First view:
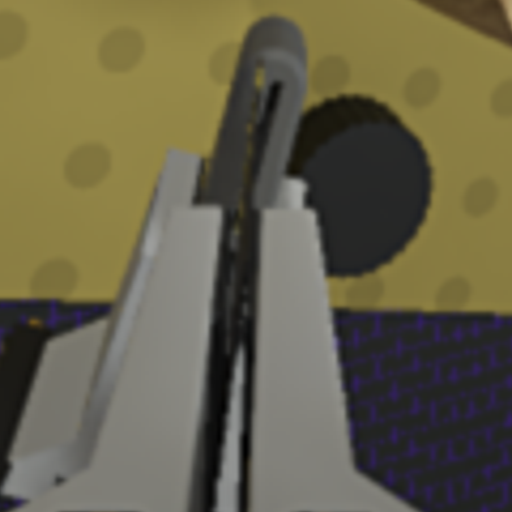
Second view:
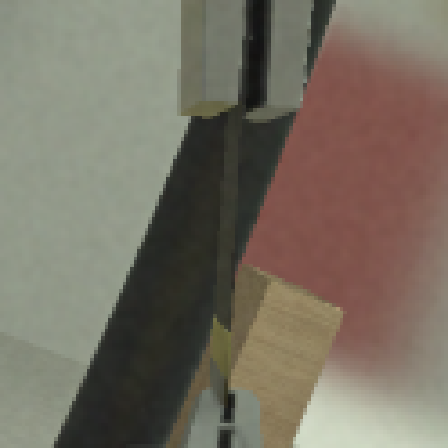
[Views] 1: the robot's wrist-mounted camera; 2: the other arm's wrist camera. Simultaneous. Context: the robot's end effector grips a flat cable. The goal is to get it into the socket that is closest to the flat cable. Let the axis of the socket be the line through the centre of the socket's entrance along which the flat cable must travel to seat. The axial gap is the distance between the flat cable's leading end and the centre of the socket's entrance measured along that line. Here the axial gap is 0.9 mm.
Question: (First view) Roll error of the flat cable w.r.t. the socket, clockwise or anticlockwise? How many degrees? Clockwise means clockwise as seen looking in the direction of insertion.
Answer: Anticlockwise, 8 deg
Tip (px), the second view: [217, 393]
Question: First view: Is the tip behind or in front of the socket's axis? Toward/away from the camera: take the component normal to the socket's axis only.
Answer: In front
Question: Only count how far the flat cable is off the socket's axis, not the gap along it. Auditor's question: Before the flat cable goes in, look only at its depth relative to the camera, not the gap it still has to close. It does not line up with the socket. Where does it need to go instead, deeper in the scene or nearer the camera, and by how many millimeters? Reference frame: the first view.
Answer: Deeper in the scene, 4 mm
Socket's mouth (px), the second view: [228, 405]
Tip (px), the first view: [251, 131]
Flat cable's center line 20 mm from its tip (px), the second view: [226, 256]
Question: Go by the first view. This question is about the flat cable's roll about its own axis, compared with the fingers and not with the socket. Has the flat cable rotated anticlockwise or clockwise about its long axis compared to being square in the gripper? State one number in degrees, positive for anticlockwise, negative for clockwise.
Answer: -5
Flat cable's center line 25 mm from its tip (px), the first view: [244, 221]
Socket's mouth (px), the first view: [256, 157]
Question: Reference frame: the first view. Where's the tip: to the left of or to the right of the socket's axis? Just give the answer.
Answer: Left
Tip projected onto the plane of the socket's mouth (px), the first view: [251, 129]
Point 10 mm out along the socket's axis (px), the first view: [254, 191]
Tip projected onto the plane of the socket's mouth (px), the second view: [217, 400]
